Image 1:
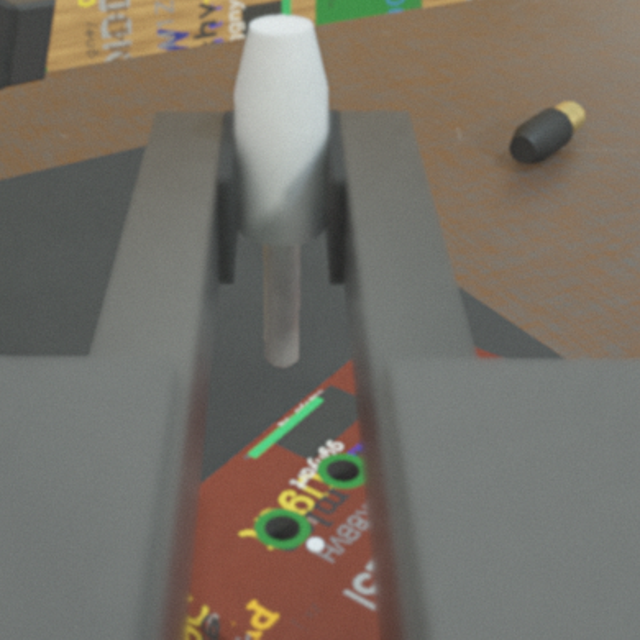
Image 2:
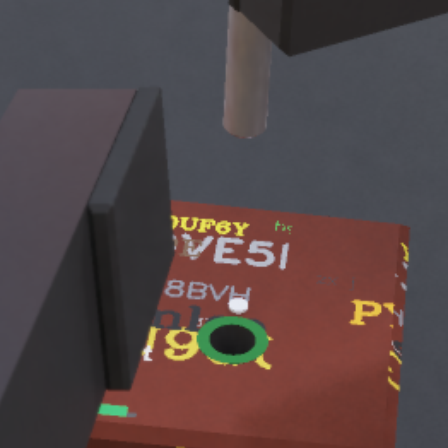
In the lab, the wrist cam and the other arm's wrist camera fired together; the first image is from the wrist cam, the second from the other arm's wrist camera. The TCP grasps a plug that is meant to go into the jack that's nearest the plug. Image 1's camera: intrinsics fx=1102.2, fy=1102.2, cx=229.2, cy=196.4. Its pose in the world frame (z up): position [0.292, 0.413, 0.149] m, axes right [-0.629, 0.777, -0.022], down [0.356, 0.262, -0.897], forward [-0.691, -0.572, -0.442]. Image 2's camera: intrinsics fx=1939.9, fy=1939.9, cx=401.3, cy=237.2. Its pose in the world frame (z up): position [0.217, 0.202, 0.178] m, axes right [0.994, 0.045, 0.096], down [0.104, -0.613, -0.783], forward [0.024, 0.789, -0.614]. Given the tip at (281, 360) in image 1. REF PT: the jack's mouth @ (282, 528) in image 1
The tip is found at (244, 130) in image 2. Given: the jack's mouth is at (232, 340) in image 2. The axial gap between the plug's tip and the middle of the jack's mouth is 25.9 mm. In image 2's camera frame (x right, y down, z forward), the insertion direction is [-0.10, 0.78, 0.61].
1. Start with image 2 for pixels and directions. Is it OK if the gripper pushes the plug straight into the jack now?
Yes. It's lined up and straight, so push it straight in.
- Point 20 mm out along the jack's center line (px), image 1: (282, 401)
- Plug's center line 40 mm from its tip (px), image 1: (281, 33)
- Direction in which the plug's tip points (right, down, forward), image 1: [0.02, 0.90, 0.44]
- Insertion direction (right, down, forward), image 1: [0.02, 0.90, 0.44]
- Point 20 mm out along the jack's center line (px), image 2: (241, 181)
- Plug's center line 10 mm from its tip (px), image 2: (249, 38)
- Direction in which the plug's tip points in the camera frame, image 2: [-0.10, 0.78, 0.61]
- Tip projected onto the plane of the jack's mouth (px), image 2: (232, 340)
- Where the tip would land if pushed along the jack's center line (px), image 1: (282, 528)
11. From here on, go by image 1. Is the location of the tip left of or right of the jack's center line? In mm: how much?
0 mm
